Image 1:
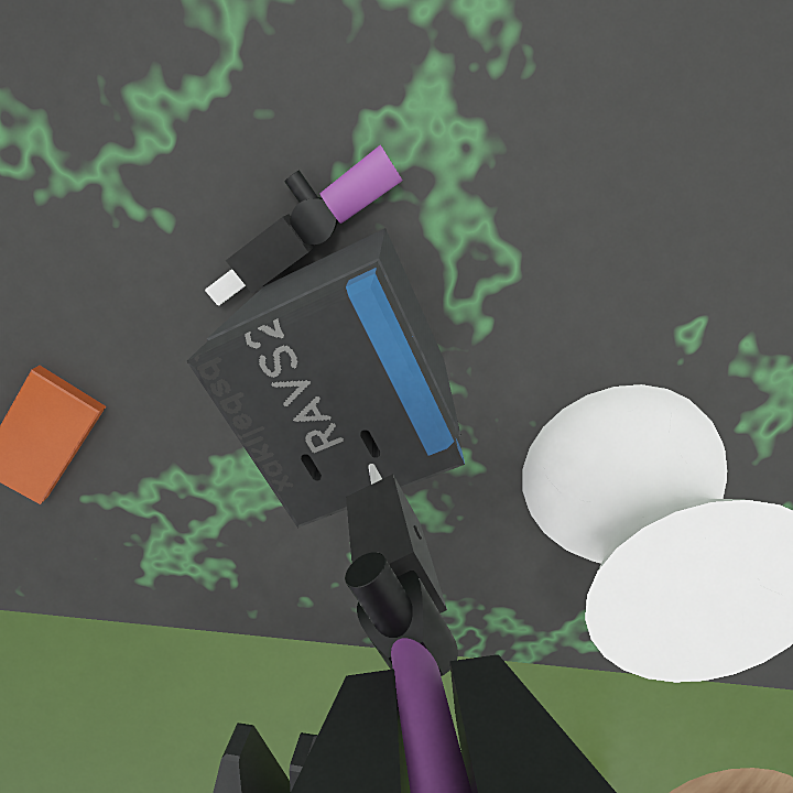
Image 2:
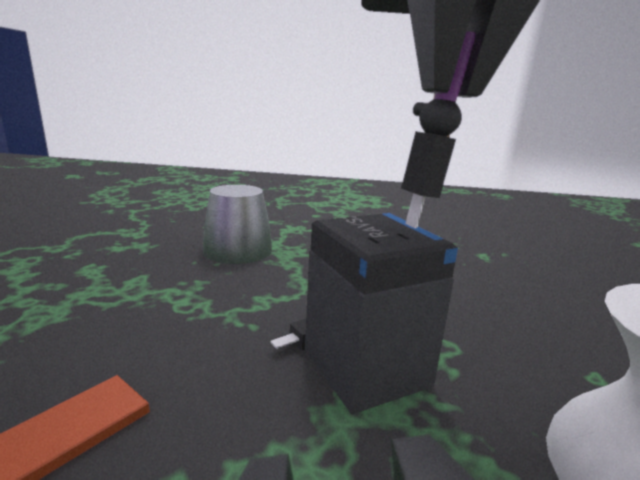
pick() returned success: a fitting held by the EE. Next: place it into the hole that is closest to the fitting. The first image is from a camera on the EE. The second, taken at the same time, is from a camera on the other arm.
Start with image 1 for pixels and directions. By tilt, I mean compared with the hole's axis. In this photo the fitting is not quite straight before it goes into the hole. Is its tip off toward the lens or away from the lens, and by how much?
Away from the lens, 4°
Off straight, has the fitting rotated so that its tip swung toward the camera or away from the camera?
Away from the camera
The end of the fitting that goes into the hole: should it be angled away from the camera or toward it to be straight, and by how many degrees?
Toward the camera, 4°
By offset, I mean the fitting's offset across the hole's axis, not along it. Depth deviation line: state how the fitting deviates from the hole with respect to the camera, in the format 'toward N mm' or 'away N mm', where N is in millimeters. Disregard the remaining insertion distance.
away 4 mm
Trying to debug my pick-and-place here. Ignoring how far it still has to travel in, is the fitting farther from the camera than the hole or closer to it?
Farther
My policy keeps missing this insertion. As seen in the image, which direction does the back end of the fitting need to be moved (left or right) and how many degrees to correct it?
Left, 8 degrees
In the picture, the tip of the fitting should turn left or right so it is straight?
right
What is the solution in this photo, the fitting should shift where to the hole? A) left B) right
A
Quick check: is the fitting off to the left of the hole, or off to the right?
It's off to the right.
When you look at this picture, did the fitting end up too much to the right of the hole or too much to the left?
right
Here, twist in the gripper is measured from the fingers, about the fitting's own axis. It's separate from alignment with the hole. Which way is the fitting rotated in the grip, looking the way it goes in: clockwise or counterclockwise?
counterclockwise
